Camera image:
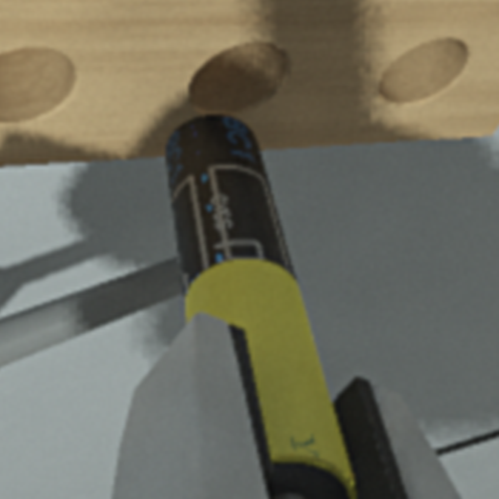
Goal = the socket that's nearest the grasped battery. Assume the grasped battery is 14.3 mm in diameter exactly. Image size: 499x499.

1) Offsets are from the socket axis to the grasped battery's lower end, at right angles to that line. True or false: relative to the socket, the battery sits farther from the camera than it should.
True

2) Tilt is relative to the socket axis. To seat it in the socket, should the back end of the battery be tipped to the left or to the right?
right

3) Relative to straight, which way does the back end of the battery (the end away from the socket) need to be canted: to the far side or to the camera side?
Far side

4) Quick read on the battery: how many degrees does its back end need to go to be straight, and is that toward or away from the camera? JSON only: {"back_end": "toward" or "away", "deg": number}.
{"back_end": "away", "deg": 18}

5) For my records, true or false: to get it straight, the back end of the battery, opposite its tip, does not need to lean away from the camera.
False

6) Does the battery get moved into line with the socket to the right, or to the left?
right

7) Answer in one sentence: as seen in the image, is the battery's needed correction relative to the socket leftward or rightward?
Its needed correction is rightward.

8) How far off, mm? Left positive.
8 mm
